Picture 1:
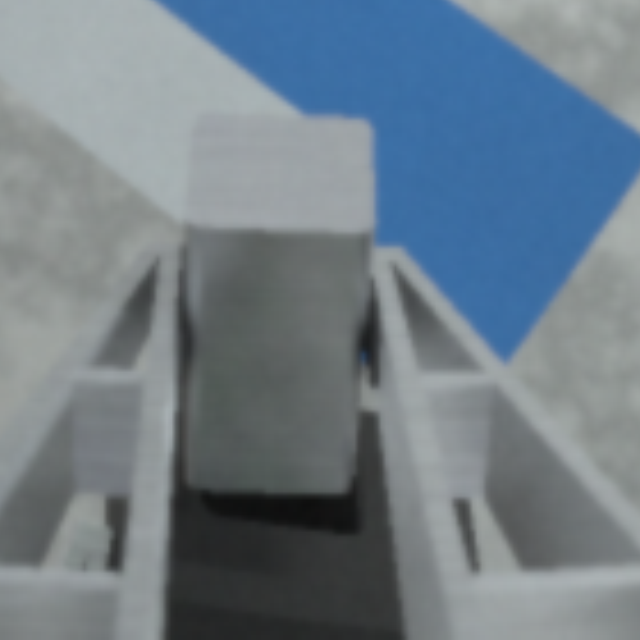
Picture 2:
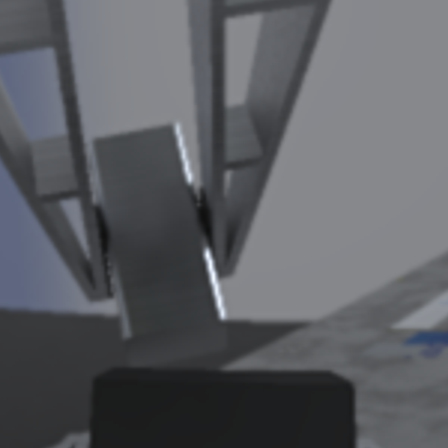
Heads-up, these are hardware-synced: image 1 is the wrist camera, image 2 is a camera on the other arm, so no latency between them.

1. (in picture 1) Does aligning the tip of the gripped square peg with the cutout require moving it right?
Yes

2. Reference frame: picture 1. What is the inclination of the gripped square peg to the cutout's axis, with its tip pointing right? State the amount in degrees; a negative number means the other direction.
12

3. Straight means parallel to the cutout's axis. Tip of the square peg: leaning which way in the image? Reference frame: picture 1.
Right

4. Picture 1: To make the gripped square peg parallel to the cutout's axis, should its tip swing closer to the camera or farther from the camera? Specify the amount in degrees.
Closer, 5 deg

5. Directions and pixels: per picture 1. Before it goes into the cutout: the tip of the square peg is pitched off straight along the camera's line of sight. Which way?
Away from the lens

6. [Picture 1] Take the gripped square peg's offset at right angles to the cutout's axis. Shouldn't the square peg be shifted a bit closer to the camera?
No

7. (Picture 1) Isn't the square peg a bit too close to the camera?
Yes
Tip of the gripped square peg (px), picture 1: (270, 432)
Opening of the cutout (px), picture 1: (281, 463)
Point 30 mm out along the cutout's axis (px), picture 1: (381, 221)
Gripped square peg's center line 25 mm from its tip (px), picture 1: (279, 218)
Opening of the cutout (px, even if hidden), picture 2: (198, 401)
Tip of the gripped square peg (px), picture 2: (177, 344)
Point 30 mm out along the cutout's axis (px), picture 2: (202, 204)
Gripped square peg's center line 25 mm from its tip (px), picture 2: (141, 183)
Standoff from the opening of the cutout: 7.0 mm
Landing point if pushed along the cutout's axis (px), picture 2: (176, 393)
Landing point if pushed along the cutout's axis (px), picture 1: (249, 483)
